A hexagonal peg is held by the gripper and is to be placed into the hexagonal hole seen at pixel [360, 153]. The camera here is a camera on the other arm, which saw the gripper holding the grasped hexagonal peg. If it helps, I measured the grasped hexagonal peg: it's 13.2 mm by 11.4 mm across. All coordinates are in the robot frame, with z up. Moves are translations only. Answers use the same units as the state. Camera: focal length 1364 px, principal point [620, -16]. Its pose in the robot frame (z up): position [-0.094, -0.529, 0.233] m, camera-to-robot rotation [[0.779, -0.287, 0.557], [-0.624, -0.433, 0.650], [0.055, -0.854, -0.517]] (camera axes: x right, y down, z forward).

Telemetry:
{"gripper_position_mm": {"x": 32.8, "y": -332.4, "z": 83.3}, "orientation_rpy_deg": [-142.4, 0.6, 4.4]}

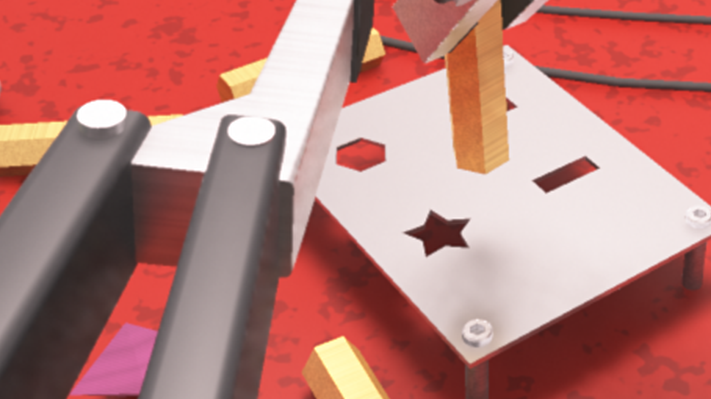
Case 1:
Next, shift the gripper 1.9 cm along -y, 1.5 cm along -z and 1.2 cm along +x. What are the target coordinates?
{"x": 44.8, "y": -351.4, "z": 68.3}
